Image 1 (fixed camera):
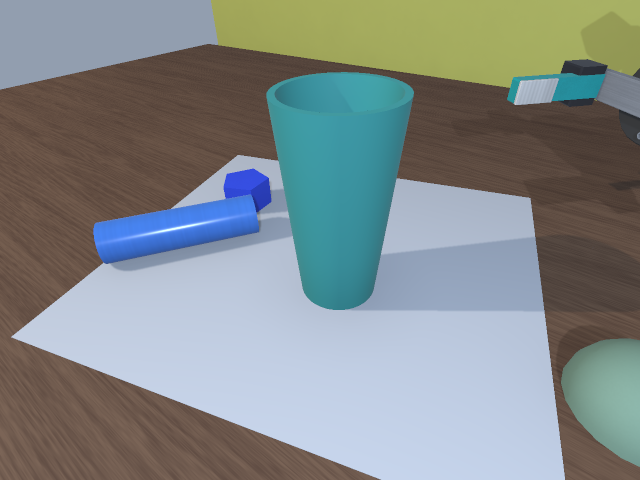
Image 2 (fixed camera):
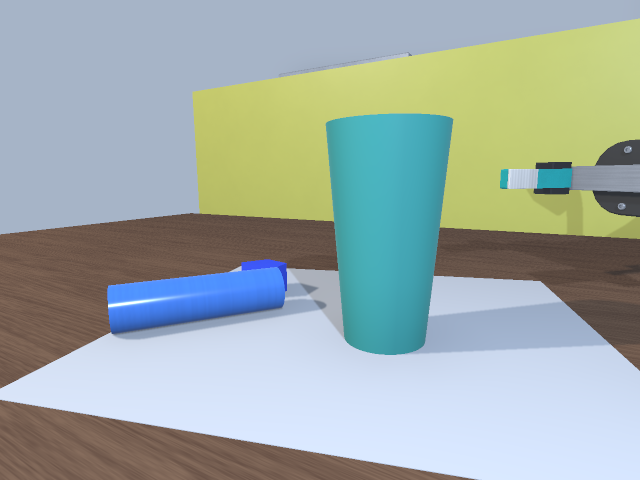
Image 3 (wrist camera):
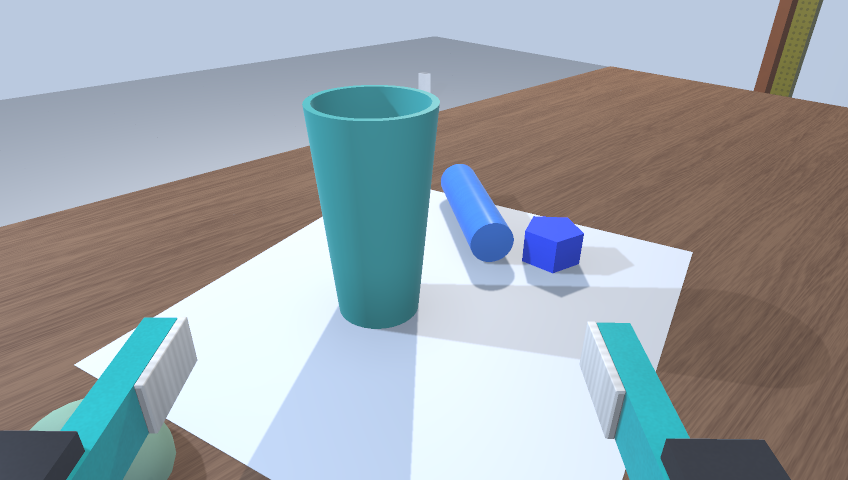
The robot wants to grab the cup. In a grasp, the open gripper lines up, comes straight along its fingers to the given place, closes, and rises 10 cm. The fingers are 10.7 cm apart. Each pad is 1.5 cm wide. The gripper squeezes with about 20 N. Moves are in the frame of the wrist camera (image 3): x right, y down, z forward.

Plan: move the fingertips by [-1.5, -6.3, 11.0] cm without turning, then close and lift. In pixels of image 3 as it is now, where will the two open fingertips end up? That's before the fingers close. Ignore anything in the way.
[258, 163] and [485, 166]

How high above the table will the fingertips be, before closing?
8.6 cm

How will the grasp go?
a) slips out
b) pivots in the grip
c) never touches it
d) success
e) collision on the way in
d

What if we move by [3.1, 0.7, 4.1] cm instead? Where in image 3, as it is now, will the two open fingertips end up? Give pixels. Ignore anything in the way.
[330, 336] and [637, 340]

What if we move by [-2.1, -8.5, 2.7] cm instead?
[161, 59] and [492, 63]

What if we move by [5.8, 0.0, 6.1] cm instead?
[410, 311] and [689, 314]

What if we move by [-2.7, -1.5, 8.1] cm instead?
[209, 268] and [464, 271]

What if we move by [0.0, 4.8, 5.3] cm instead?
[252, 443] and [541, 446]

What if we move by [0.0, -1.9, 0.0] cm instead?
[193, 268] and [582, 273]

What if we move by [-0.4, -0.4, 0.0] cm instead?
[178, 322] and [568, 327]

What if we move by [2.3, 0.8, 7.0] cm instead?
[323, 327] and [590, 330]
